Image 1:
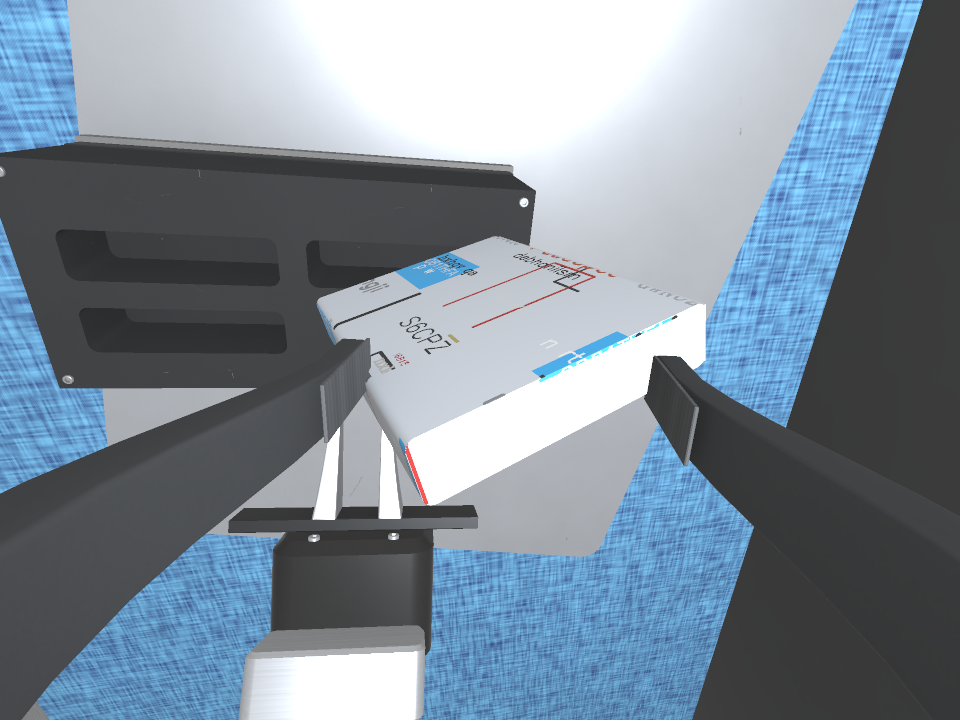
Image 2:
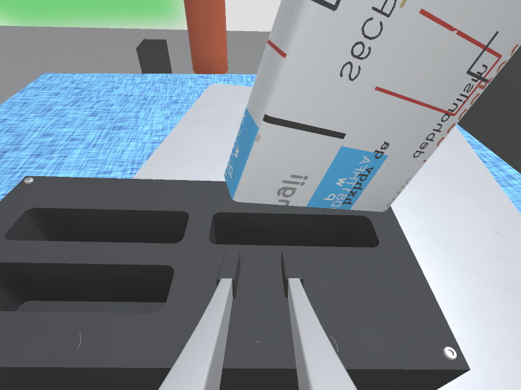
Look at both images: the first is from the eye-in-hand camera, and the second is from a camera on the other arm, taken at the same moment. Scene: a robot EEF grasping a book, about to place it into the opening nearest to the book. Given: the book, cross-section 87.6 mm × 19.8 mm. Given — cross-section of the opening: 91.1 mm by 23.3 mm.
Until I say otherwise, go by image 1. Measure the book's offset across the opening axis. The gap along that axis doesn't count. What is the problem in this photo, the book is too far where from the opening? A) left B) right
B

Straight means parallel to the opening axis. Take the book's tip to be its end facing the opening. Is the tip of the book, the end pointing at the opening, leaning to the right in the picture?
No

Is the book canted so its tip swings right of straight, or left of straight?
Left

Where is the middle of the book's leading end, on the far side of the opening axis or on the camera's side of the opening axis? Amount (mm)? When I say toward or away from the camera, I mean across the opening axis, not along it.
Far side, 0.4 mm

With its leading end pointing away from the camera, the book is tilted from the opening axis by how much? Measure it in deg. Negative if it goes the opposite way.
4.4

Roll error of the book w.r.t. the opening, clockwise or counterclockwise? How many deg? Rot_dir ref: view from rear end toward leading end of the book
Counterclockwise, 16.7°

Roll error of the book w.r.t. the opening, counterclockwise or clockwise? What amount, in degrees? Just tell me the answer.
Counterclockwise, 16.7°

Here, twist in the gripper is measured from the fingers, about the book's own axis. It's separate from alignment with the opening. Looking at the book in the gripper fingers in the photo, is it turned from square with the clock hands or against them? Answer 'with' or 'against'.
against
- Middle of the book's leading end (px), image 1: x=418, y=285
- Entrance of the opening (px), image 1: x=404, y=267
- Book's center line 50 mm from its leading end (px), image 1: x=464, y=318
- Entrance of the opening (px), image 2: x=293, y=229
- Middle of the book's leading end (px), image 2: x=312, y=194
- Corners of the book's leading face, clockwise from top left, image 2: x=222, y=172, x=366, y=188, x=387, y=212, x=232, y=201
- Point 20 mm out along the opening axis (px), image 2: x=297, y=202
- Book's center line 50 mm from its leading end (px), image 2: x=368, y=97
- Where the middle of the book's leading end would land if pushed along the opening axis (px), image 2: x=305, y=229
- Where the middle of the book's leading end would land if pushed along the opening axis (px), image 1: x=417, y=268

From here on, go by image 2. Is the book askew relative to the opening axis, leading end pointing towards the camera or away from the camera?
Towards
